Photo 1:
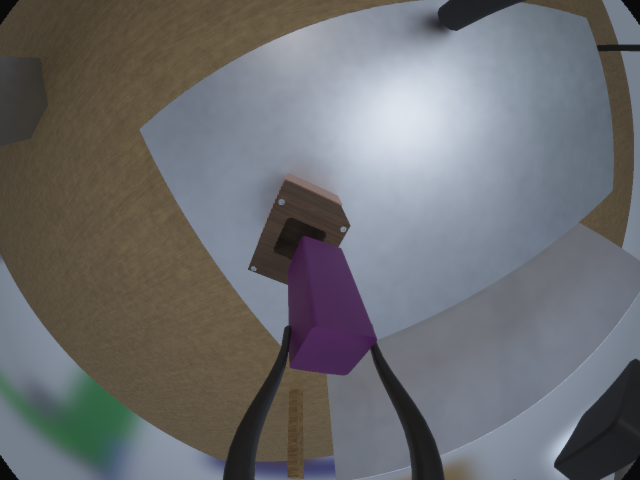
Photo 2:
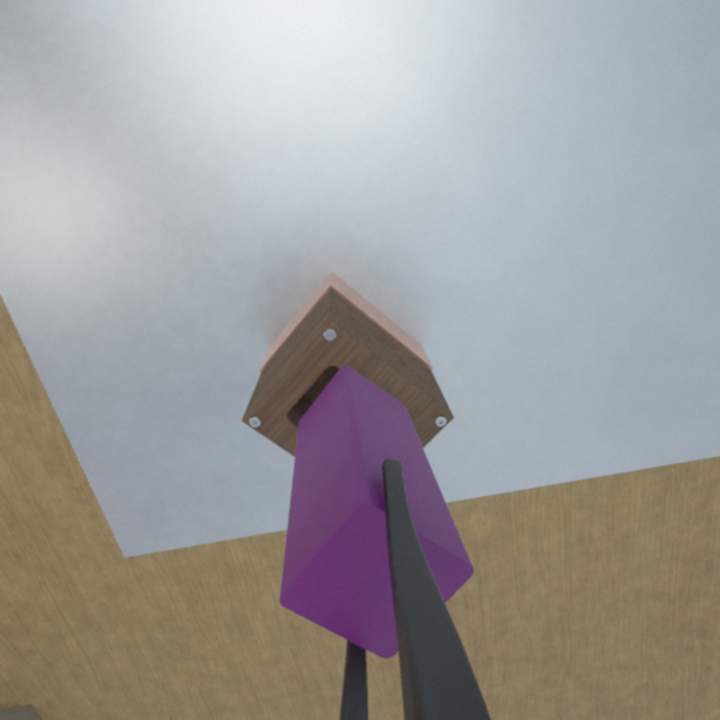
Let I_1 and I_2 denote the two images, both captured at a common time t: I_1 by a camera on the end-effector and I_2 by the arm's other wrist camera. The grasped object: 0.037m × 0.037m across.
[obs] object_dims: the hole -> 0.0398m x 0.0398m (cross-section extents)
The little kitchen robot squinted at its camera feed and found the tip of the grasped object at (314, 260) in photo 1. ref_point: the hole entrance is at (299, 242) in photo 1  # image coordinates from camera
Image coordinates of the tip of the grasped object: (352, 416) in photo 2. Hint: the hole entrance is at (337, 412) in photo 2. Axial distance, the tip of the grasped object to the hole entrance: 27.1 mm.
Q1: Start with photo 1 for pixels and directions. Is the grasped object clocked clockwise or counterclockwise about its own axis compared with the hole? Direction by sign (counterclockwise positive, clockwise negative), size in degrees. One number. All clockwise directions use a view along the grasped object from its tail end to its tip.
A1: 3
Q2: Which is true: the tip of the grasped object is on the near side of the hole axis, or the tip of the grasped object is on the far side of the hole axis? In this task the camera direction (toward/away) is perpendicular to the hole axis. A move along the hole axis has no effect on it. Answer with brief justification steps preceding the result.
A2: Photo 1: tip at (314, 260), hole at (299, 242)
Photo 2: tip at (352, 416), hole at (337, 412)
Let g be the gap along the axis, d the offset away from photo 1's camera, and s the offset to the right in photo 1
s ≈ 14.1 mm
In photo 1 it looks 14.1 mm out along the axis: 0.43 g + 0.9 d - 0.07 s = 14.1
In photo 2 it looks 7.1 mm across the axis (right is positive): 0.97 d + 0.24 s = 7.1
Solving: g = 27.1 mm, d = 3.8 mm
Answer: Far side
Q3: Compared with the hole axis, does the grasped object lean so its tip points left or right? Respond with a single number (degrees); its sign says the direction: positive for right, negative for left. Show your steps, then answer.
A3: Tip at (314, 260)
50 mm back along its center line: (321, 297)
If it were straight, that would be at (317, 296)
The difference has a component of 4.4 px right
At about 1.47 px/mm, that's 4.4 / 1.47 = 3.0 mm
Its tail end leans asin(3.0 / 50) = 3° that way, so its tip points left
Answer: -3
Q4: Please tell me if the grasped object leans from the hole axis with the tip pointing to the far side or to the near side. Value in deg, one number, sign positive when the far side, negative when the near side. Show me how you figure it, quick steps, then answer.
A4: Tip at (314, 260)
50 mm back along its center line: (321, 297)
If it were straight, that would be at (317, 296)
The difference has a component of 1.3 px to the far side
At about 1.14 px/mm, that's 1.3 / 1.14 = 1.1 mm
Its tail end leans asin(1.1 / 50) = 1° that way, so its tip points to the near side
Answer: -1
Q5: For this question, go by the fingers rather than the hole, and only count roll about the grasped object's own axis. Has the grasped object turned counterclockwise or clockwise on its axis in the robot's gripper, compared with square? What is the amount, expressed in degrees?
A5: 26° clockwise
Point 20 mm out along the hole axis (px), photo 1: (298, 252)
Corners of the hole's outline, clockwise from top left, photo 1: (288, 216), (327, 233), (309, 266), (272, 251)
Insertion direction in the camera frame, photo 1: [-0.05, -0.42, 0.91]
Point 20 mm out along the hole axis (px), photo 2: (336, 432)
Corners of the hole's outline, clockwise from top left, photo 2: (331, 363), (390, 408), (342, 458), (283, 417)
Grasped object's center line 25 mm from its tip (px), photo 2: (356, 442)
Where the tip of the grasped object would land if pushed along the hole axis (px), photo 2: (351, 391)
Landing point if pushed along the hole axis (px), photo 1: (314, 246)
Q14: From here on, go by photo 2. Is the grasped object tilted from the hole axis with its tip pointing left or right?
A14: Left
